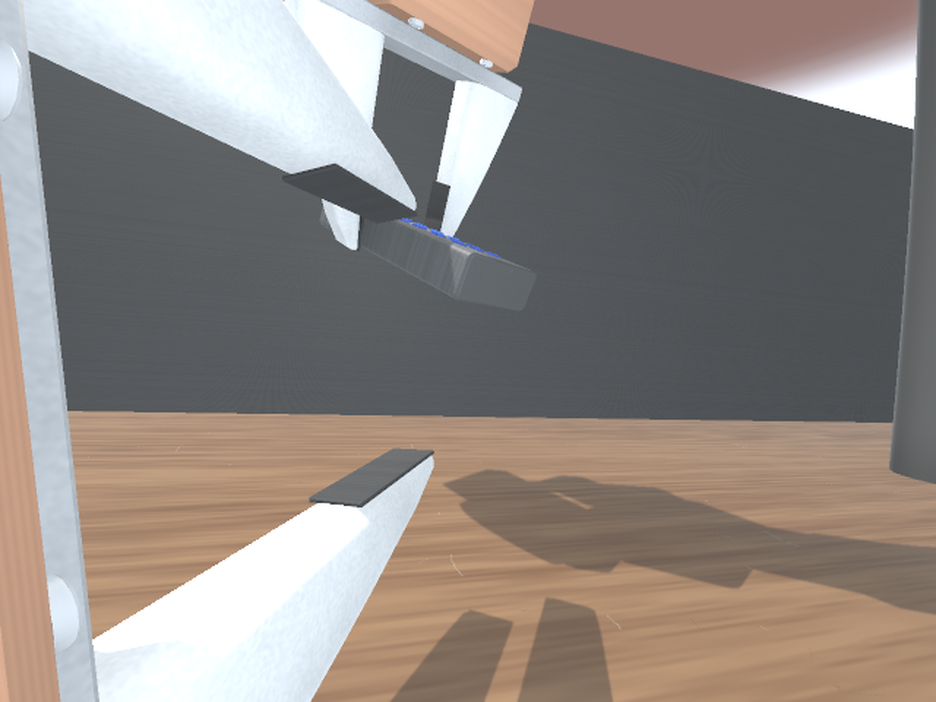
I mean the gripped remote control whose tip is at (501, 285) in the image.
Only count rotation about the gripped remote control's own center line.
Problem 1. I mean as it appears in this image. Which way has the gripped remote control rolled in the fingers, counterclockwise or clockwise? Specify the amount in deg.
clockwise, 9 degrees
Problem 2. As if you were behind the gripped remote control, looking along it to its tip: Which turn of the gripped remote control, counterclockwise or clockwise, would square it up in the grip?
clockwise
